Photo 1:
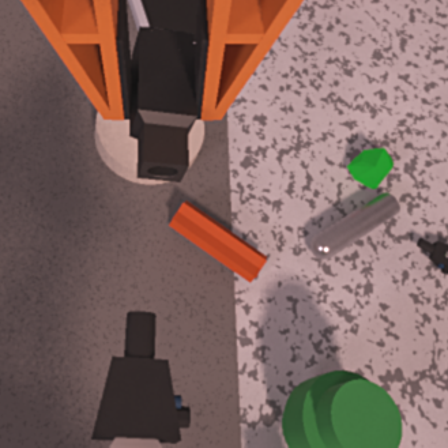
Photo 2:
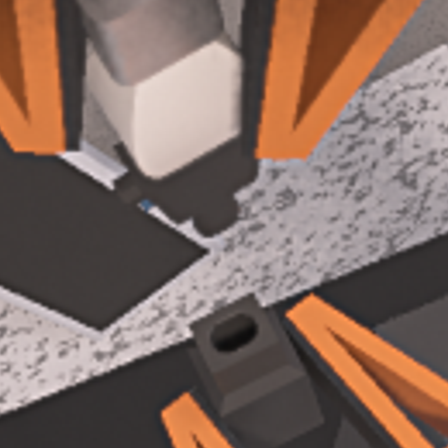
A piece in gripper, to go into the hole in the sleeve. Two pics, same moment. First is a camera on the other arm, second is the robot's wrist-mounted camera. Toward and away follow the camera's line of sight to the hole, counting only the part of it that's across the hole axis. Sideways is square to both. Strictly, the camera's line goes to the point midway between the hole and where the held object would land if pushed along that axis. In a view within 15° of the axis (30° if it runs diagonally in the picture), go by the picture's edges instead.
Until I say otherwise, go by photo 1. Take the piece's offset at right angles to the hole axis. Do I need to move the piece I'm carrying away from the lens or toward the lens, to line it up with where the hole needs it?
I need to move it toward the lens.

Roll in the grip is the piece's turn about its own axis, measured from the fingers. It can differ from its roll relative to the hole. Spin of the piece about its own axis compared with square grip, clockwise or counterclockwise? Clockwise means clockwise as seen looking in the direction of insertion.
Counterclockwise

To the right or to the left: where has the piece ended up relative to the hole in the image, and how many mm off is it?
To the left, 4 mm

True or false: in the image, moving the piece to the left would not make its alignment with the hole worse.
False

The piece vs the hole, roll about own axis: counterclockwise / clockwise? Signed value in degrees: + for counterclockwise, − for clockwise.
5
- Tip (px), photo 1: [141, 313]
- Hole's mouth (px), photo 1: [162, 172]
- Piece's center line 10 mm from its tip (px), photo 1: [138, 380]
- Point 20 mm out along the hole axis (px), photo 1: [163, 279]
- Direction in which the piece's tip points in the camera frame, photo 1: [0.03, -0.83, 0.55]
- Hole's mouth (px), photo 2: [233, 332]
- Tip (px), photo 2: [217, 219]
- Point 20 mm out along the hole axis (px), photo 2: [202, 267]
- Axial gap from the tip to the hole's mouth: 25 mm
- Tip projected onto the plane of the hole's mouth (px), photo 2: [253, 308]
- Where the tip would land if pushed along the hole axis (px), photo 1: [143, 174]

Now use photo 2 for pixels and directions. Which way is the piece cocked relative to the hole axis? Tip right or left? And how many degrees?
Left, 2°
